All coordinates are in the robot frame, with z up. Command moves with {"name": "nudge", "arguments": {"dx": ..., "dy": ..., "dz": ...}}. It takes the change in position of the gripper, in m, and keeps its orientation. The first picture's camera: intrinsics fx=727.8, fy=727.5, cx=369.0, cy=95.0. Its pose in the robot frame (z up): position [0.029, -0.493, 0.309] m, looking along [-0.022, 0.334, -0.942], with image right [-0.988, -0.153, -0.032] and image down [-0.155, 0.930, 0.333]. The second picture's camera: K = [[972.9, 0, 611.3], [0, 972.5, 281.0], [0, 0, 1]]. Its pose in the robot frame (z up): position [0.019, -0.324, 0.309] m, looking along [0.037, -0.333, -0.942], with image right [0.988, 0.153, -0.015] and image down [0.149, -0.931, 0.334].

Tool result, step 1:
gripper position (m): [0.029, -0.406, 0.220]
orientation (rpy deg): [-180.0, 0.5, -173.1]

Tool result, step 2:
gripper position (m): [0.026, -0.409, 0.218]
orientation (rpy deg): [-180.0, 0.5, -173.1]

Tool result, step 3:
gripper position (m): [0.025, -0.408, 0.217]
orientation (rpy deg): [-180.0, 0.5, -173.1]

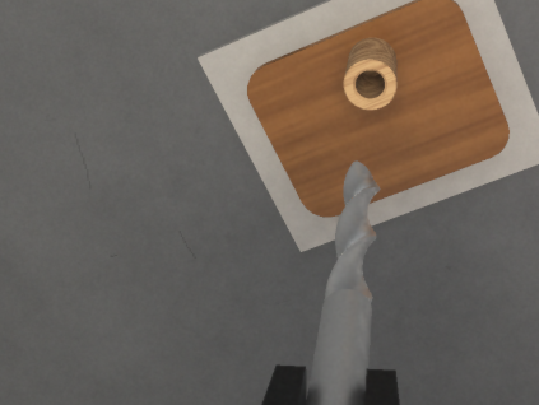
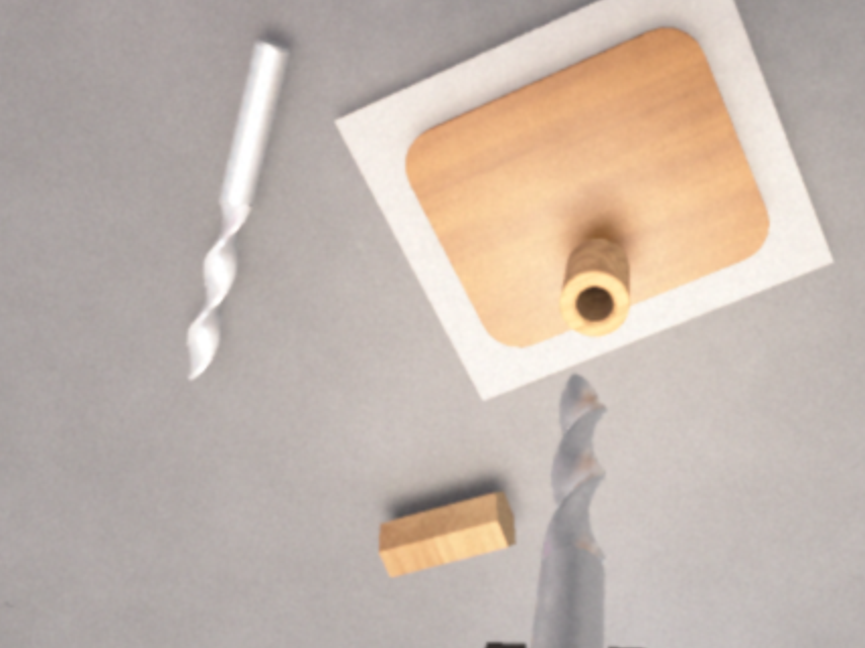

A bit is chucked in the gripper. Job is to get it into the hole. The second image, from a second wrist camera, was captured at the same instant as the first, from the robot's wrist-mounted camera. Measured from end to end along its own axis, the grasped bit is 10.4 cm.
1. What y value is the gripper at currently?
-0.408

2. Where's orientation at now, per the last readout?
[-180.0, 0.5, -173.1]
